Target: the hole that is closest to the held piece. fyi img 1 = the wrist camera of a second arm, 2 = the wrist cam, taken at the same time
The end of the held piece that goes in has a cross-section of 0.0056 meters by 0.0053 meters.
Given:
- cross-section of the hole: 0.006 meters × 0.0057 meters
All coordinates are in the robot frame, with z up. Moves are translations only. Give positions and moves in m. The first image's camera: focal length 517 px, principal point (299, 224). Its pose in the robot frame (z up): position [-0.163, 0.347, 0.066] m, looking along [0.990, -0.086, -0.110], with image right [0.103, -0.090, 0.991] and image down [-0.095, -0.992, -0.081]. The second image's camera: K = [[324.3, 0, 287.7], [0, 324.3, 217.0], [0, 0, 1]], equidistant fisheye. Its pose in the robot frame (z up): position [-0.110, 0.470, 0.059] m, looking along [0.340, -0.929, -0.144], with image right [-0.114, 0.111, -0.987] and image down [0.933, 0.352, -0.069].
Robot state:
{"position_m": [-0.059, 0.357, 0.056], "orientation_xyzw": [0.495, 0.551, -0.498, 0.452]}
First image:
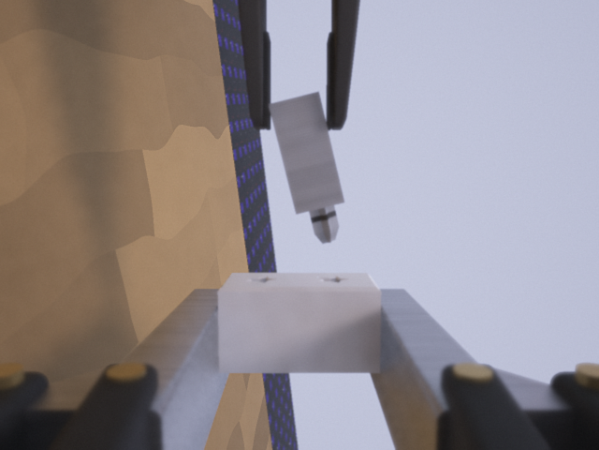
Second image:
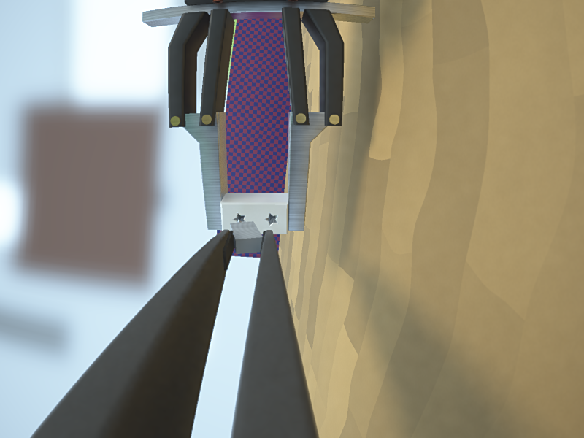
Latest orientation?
[0.495, 0.551, -0.498, 0.452]
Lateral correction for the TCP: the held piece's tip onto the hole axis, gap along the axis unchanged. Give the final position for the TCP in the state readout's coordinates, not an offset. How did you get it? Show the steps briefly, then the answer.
Now at [-0.059, 0.357, 0.056]
Move by [0.001, 0.000, 0.001]
x: -0.059 + 0.001 = -0.058
y: 0.357 + 0.000 = 0.357
z: 0.056 + 0.001 = 0.057
Answer: [-0.058, 0.357, 0.057]
